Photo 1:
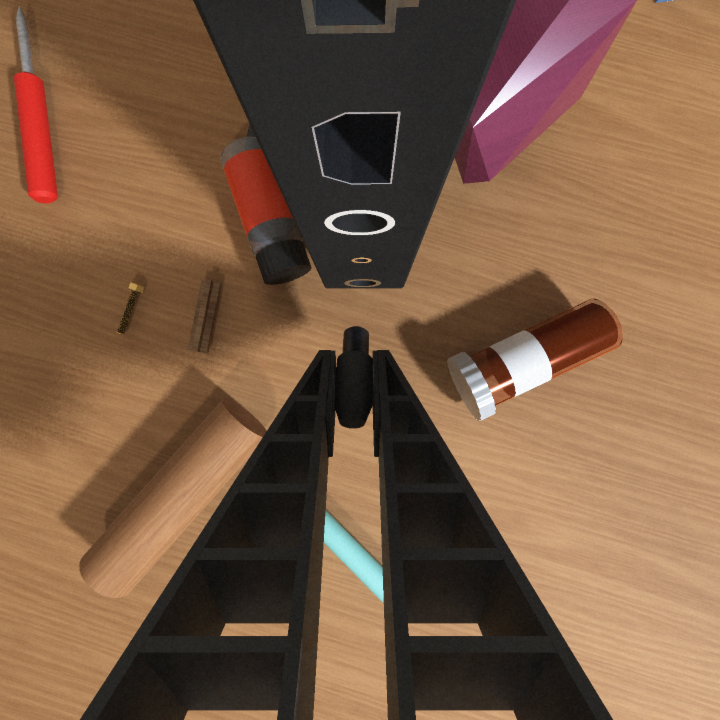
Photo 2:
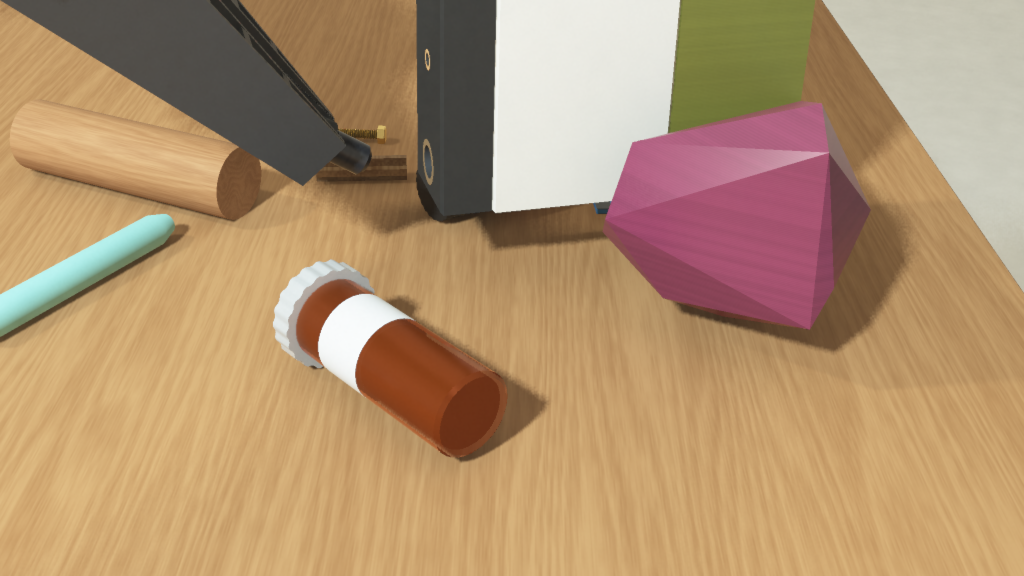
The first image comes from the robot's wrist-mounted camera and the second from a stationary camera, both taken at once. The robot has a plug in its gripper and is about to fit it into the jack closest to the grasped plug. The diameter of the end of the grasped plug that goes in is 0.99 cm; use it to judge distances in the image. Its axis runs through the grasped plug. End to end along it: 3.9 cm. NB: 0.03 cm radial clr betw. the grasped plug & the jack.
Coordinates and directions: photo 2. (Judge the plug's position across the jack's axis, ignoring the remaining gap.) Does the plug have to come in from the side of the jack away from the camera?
Yes
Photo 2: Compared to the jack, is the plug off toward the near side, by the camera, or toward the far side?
Toward the far side, 1.8 mm.
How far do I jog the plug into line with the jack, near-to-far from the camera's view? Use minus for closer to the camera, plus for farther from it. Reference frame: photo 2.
-1.8 mm
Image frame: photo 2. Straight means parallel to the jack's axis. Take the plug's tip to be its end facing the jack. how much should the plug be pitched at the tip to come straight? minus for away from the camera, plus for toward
+13°
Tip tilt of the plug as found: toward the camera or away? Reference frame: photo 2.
As found, the tip is tilted 13° away from the camera.
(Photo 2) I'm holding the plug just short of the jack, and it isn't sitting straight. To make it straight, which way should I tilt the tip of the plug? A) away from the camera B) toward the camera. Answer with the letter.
B
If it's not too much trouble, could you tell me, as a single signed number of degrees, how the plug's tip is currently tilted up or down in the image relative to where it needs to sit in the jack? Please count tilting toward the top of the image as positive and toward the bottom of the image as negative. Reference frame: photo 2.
-29°
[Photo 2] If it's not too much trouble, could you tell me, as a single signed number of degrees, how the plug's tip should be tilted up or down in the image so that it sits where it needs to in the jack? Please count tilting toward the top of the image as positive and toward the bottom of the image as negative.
+29°
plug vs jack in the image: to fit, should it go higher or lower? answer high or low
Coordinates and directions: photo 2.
low
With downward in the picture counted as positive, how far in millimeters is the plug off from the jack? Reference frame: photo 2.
-1.8 mm
